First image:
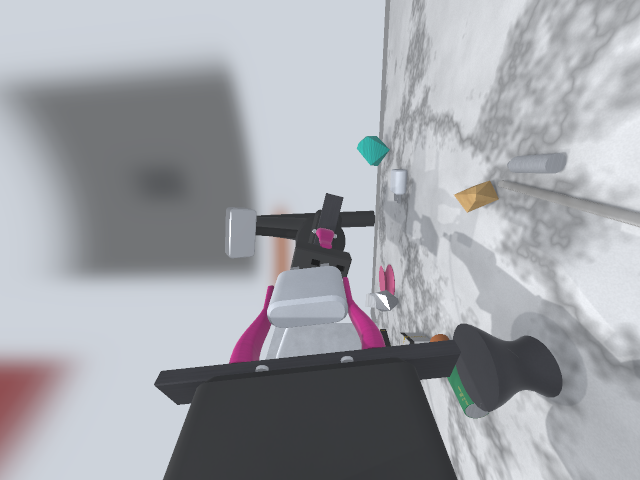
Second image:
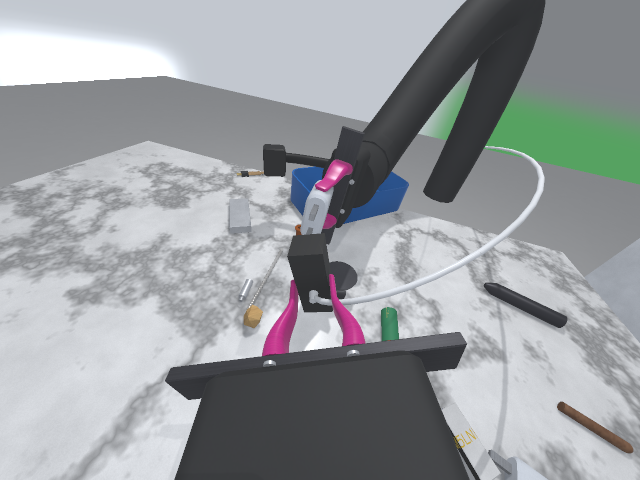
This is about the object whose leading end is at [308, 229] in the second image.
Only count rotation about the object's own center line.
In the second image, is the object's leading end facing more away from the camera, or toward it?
Toward
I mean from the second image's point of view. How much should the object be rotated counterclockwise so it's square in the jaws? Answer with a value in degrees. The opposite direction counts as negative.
0
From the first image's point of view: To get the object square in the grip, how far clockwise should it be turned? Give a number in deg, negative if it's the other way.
0
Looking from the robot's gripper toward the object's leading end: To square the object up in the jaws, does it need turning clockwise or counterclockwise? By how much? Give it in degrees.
0°
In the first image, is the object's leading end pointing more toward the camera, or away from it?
Away
